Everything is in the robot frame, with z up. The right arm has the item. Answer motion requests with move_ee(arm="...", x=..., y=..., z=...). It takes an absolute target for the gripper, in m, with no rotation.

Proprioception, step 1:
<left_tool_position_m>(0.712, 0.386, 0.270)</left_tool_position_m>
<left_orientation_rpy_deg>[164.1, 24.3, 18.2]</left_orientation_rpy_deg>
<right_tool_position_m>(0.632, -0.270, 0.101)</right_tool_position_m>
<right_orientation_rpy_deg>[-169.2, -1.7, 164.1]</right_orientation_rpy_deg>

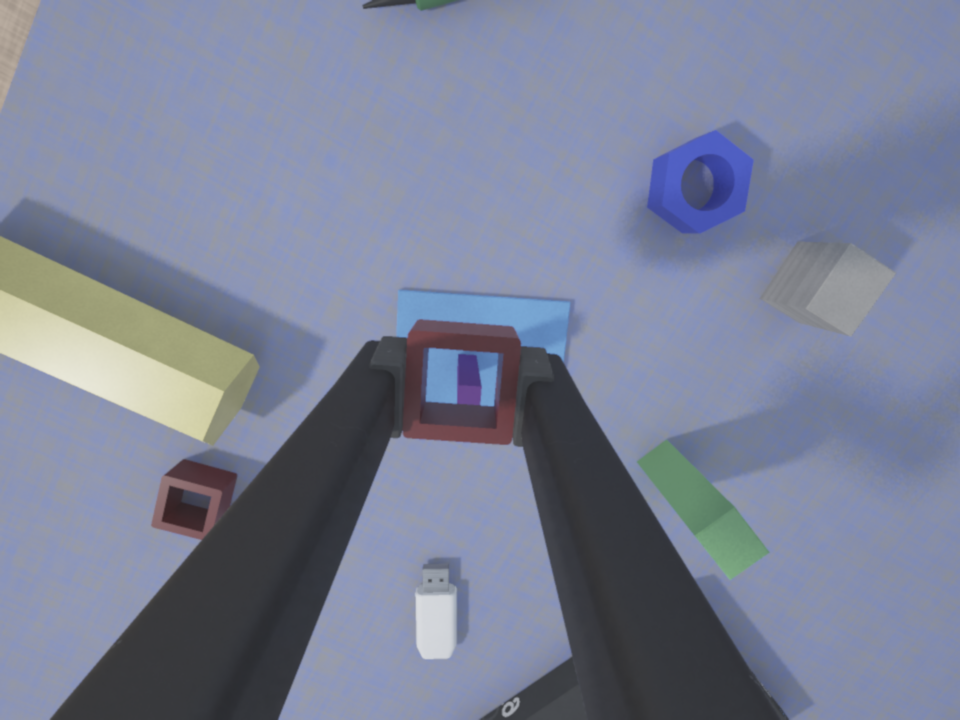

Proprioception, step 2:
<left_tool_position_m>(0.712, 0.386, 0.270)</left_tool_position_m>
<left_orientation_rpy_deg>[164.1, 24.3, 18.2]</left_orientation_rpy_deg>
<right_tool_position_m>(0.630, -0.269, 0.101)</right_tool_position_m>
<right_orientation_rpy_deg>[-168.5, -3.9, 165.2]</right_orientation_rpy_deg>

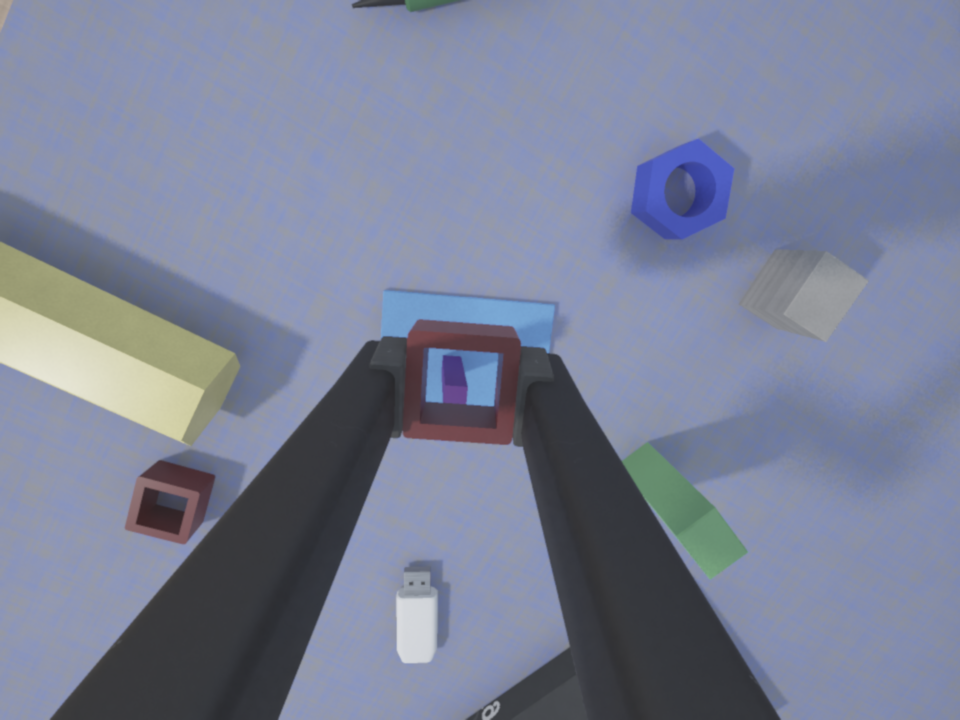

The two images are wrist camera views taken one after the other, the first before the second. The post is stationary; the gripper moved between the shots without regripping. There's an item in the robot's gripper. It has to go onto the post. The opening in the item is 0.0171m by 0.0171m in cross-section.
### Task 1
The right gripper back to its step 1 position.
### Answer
move_ee(arm="right", x=0.632, y=-0.270, z=0.101)
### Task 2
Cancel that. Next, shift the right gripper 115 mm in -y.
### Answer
move_ee(arm="right", x=0.630, y=-0.384, z=0.101)
